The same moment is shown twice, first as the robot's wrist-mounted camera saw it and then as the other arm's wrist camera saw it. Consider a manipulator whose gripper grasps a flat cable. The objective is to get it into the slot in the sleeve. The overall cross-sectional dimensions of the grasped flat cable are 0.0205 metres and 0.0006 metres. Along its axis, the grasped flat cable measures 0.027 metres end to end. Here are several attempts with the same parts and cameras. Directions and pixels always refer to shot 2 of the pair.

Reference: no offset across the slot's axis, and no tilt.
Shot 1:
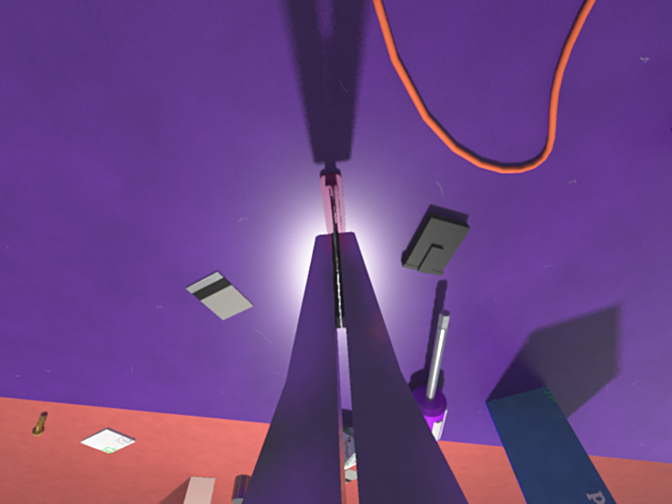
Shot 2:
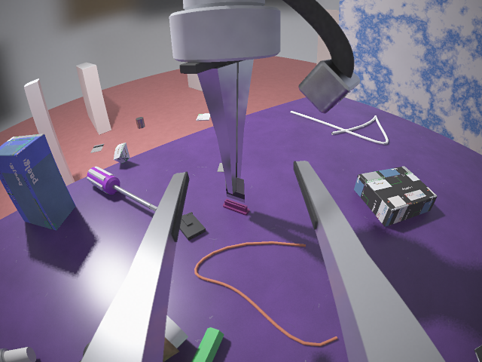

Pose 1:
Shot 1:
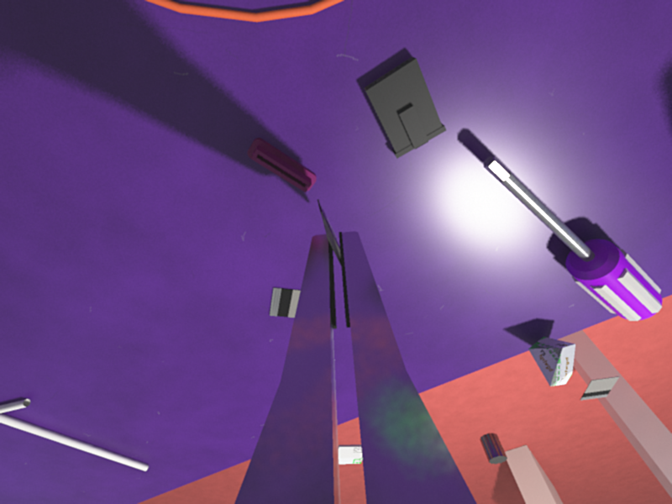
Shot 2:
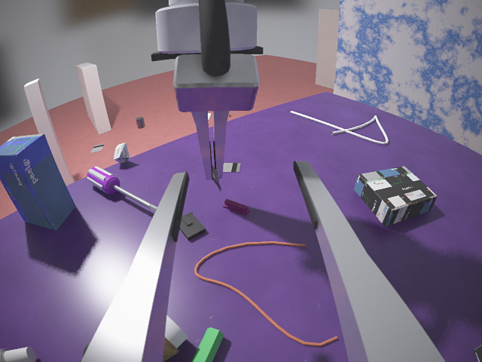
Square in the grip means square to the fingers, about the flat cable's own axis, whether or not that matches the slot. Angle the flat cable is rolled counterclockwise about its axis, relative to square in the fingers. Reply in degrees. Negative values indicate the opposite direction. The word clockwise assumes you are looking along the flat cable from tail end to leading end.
16
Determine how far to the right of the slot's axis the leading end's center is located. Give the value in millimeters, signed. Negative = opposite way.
-17
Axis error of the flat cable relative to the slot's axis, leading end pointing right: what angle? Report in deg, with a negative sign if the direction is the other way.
5
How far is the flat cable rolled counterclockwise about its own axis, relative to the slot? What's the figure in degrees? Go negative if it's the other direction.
-32
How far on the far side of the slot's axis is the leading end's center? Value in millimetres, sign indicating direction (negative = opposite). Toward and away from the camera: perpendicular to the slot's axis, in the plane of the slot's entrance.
16
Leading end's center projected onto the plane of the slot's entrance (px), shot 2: (218, 194)

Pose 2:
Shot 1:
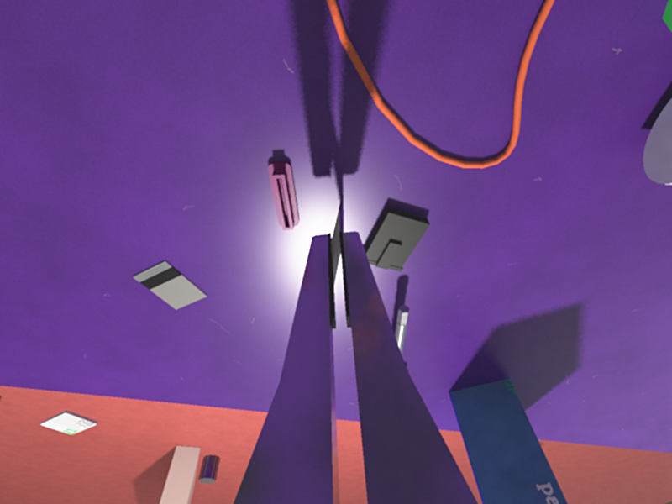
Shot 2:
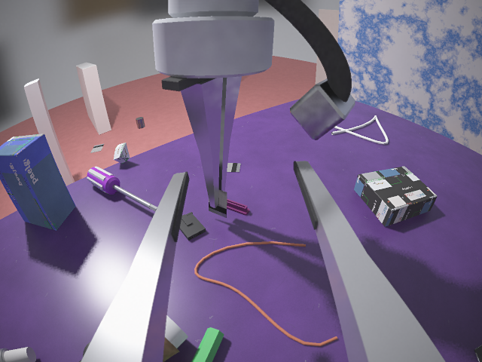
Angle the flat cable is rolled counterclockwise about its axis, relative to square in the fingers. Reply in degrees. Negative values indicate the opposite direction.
-4
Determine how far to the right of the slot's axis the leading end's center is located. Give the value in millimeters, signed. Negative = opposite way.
-19
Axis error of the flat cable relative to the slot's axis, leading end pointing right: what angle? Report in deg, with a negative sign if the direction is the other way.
-6
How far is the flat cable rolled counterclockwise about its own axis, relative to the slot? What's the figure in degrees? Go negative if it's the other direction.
-2
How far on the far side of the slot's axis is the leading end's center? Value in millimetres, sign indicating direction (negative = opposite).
-14
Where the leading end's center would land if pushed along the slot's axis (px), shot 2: (217, 214)

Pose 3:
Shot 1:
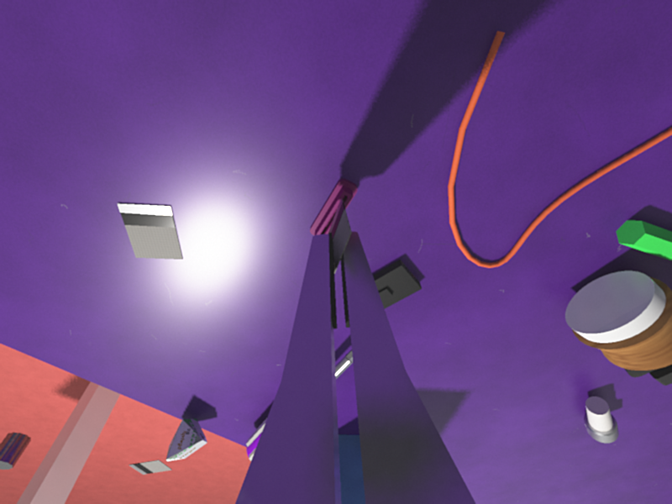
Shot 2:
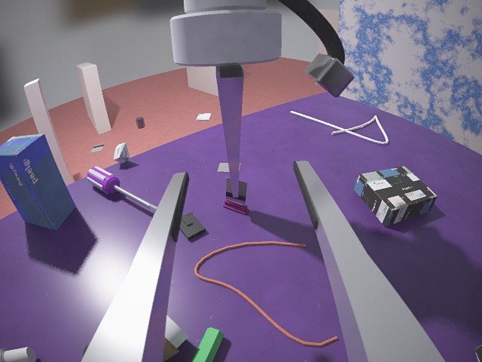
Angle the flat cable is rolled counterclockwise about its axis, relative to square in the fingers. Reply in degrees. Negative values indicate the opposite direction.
-24
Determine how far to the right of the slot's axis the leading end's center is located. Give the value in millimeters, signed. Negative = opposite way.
0
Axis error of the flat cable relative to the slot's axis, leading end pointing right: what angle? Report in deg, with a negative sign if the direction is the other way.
-5
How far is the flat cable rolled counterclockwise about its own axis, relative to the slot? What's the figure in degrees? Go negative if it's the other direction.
10
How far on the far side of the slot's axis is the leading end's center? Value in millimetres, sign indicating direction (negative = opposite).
0
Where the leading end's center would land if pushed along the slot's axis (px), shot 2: (235, 203)

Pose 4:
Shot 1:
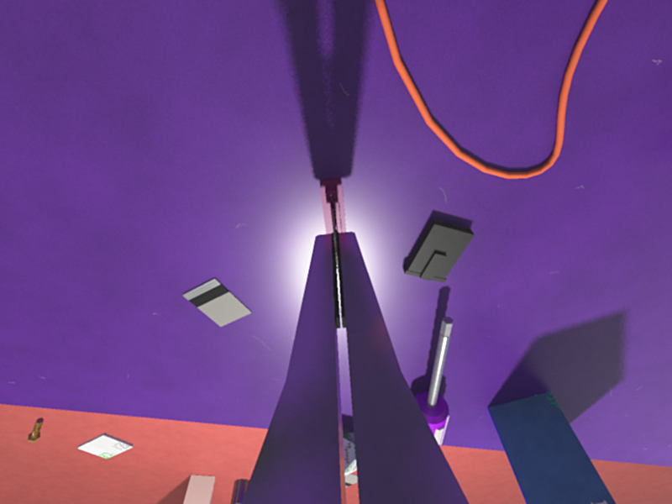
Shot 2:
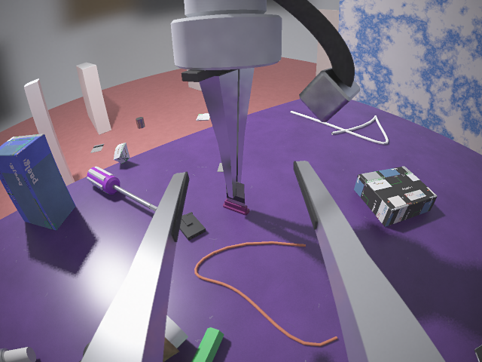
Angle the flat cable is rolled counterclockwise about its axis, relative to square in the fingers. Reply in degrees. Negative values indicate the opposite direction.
0
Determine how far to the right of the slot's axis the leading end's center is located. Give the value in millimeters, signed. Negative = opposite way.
0
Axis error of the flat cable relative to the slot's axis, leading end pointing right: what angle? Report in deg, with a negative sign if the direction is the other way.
0
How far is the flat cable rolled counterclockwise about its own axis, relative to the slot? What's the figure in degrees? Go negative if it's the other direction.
0
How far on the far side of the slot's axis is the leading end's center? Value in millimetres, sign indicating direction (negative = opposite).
0
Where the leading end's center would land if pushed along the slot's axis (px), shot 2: (235, 203)
